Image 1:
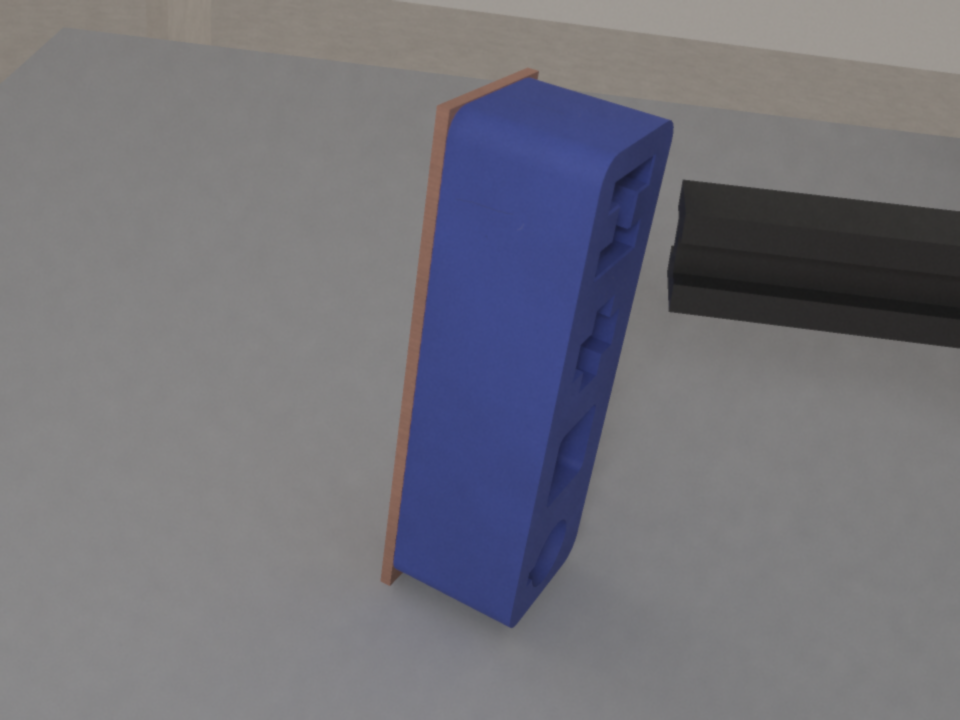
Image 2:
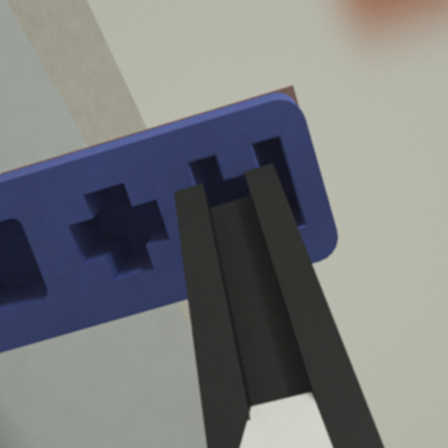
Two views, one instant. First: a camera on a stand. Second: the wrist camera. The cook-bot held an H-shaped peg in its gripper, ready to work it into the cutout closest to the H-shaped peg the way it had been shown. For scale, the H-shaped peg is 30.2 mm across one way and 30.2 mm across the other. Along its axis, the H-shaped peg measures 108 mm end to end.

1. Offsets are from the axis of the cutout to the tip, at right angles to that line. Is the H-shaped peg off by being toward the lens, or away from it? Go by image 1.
Away from the lens, 4.8 mm.

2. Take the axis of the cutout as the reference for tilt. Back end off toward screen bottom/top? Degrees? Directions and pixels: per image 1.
Toward screen top, 12.2°

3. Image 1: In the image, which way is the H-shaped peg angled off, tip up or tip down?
Tip down

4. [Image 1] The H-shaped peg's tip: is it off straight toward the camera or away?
Toward, by 18.0°.

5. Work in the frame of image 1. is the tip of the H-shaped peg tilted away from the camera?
no

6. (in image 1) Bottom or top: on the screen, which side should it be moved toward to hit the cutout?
top

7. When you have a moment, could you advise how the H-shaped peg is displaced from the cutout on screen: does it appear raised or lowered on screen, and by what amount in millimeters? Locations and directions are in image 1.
Lowered, 2.7 mm
